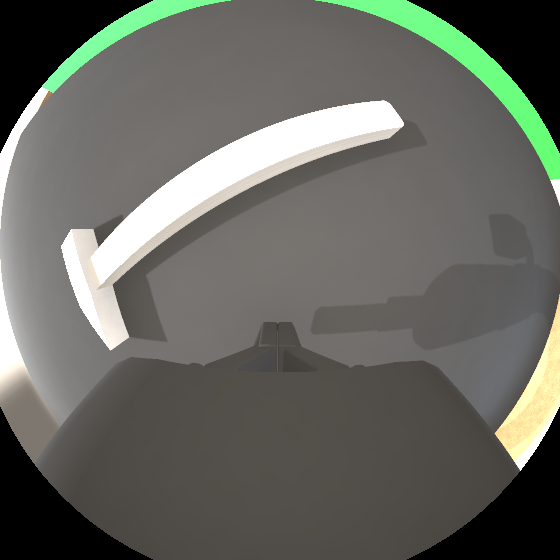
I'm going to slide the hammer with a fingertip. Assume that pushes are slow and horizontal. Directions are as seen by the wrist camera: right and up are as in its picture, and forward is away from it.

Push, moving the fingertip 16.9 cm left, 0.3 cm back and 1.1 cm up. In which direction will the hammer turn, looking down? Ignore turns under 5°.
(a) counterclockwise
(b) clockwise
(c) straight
b
